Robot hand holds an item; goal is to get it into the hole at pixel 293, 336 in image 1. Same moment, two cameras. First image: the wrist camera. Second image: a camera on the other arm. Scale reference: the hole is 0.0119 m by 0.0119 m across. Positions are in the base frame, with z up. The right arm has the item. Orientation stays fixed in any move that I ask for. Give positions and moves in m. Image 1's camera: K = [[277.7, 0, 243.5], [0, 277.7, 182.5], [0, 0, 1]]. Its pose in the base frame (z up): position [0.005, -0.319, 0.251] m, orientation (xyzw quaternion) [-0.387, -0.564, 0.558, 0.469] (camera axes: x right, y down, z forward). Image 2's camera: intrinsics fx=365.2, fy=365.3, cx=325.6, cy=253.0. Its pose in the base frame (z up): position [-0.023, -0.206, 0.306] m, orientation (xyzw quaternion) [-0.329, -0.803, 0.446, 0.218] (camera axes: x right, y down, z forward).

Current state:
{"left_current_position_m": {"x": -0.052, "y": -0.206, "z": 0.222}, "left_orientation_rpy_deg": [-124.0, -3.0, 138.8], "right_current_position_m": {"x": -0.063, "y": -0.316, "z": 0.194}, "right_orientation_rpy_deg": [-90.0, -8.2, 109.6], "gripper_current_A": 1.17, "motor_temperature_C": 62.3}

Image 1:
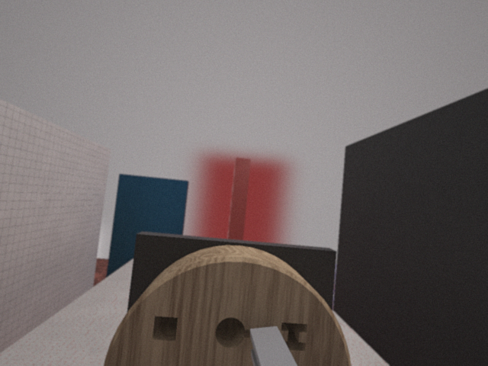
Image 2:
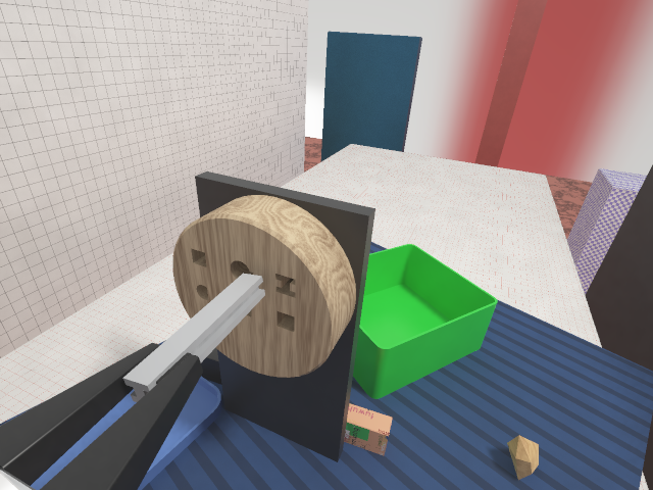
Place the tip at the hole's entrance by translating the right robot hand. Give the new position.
{"x": -0.075, "y": -0.305, "z": 0.193}
